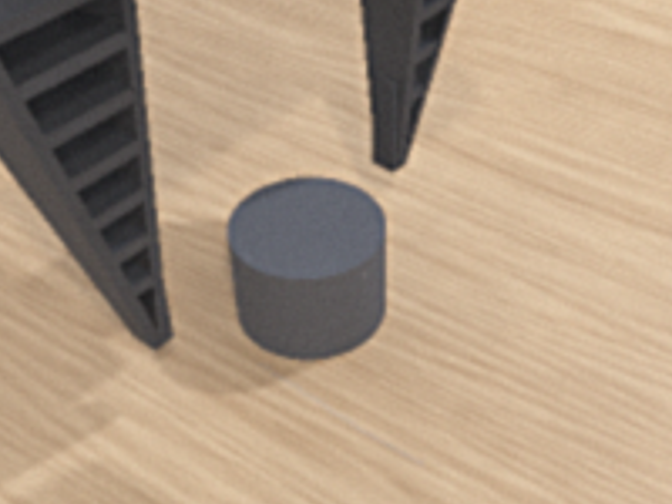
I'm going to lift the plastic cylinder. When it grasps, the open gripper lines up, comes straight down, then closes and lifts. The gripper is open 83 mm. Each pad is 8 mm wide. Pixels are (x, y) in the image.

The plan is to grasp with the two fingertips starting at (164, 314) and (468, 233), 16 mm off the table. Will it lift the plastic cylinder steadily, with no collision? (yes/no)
yes
